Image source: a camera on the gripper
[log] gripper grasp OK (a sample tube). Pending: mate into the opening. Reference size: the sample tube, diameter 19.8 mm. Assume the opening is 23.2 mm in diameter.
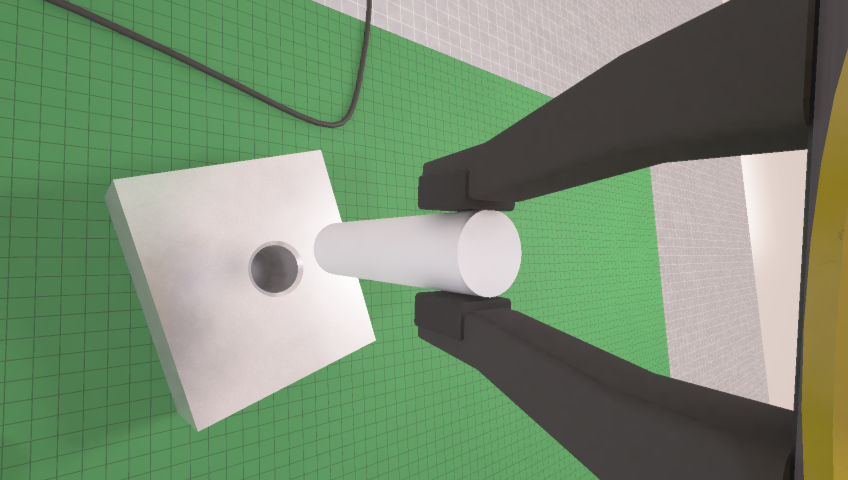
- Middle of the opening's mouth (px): [276, 268]
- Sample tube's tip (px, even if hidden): [337, 248]
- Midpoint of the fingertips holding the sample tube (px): [441, 250]
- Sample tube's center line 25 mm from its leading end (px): [368, 249]
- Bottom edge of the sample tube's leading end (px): [340, 271]
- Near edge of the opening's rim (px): [252, 272]
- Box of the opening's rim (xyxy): [252, 244, 299, 292]
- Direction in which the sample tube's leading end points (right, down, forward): [-0.58, 0.00, 0.82]
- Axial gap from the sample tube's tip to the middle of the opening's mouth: 5.82 cm
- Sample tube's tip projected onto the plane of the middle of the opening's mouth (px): [277, 258]
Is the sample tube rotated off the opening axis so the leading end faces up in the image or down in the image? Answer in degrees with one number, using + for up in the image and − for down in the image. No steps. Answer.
5
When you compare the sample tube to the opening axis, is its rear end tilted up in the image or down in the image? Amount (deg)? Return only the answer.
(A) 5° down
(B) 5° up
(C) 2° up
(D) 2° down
A
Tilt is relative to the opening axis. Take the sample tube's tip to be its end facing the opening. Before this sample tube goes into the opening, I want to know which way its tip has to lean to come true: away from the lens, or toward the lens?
Toward the lens
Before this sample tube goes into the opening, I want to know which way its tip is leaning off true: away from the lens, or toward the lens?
Away from the lens
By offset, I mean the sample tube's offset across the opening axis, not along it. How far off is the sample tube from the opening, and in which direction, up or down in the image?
4.6 mm up
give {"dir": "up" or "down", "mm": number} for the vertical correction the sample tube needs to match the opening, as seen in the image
{"dir": "down", "mm": 4.6}
